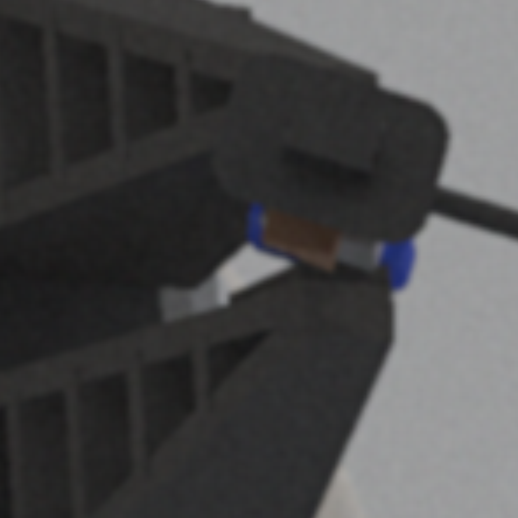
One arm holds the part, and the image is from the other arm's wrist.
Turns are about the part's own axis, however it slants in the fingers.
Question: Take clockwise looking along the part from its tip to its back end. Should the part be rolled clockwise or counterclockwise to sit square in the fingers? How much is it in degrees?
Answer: counterclockwise, 18 degrees

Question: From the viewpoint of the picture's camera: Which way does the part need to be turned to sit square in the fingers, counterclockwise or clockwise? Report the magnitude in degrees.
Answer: counterclockwise, 18 degrees

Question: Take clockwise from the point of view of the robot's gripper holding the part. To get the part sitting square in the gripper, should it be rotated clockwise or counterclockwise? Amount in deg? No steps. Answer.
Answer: clockwise, 18 degrees
